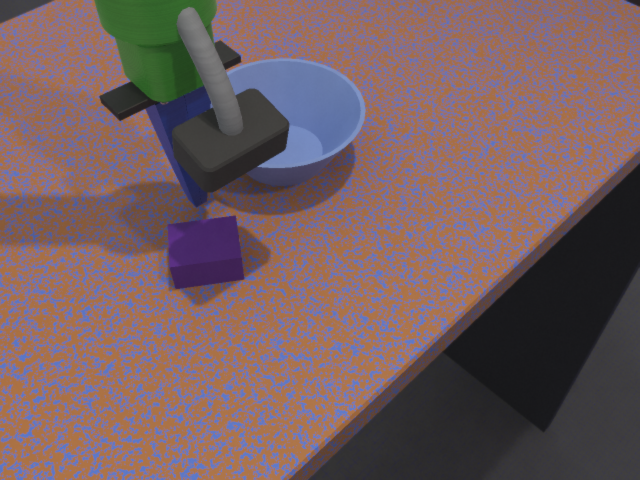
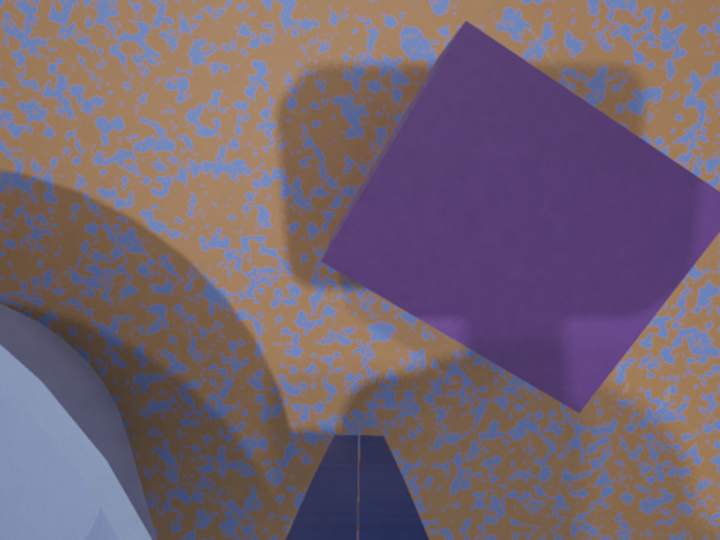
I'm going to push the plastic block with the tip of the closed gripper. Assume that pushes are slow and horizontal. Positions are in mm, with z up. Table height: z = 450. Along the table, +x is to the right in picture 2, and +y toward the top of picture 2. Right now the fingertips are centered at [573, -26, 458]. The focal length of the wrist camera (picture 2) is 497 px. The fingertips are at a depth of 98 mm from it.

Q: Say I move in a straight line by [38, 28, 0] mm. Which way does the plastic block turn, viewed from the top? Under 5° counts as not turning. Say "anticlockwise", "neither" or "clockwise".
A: anticlockwise
